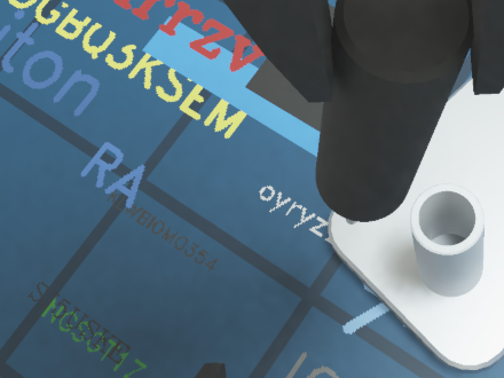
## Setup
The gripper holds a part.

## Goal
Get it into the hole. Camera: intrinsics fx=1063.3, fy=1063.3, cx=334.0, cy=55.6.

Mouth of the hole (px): (446, 218)
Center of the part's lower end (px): (351, 218)
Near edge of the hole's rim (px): (453, 245)
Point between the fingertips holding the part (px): (401, 62)
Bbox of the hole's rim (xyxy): [418, 191, 475, 245]
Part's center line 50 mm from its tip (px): (371, 142)
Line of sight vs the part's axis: 15°
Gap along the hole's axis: 9 mm
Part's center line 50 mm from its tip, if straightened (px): (319, 123)

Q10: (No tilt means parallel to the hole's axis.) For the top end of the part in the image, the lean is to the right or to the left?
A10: right

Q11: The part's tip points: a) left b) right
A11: a

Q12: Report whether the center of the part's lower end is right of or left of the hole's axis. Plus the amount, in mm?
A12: Left, 19 mm

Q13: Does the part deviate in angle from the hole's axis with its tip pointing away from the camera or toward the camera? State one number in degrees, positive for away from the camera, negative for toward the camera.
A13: 5

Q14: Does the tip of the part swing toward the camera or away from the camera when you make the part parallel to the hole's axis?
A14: Toward
